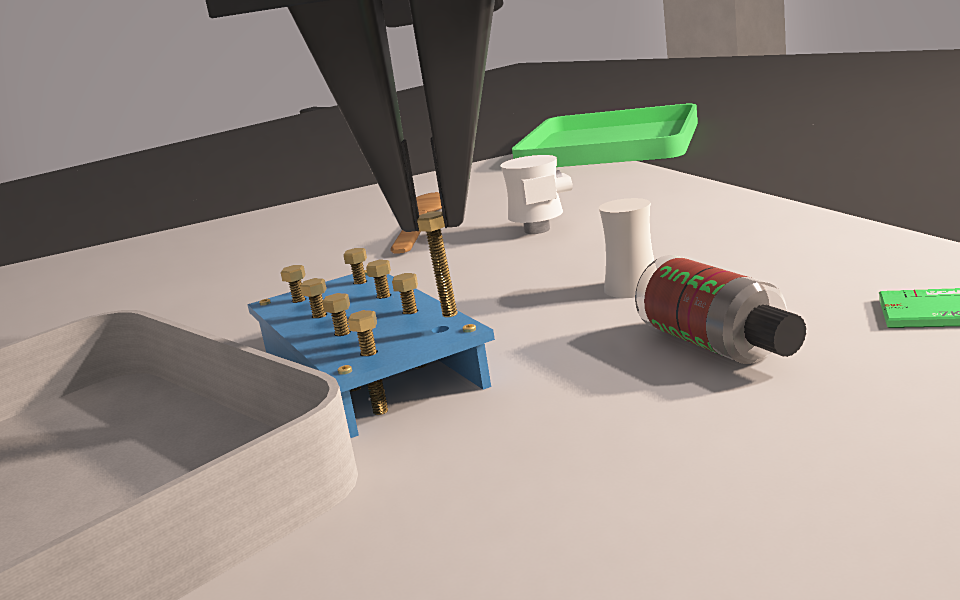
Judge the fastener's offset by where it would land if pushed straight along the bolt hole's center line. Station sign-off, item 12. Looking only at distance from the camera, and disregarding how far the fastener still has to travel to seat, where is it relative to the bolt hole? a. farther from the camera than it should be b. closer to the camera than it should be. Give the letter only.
b

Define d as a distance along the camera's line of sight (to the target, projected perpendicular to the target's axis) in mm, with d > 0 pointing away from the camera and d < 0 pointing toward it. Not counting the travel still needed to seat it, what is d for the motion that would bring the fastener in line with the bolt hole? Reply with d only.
2

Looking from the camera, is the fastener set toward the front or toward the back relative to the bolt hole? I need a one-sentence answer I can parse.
It is set toward the front.

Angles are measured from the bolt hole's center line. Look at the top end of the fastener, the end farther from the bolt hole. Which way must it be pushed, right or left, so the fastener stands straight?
Right

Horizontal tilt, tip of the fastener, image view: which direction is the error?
Right

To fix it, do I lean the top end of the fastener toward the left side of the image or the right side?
Right side

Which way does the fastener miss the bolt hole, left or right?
right
